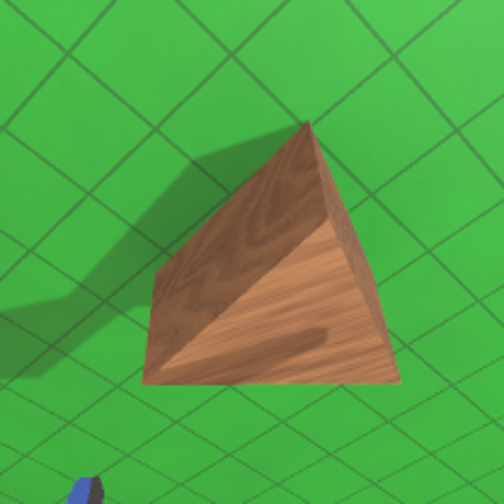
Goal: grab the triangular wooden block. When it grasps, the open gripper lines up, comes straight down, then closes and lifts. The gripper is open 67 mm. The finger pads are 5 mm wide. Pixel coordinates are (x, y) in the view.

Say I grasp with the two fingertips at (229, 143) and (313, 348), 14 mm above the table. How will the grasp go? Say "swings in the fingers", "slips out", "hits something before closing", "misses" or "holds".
holds
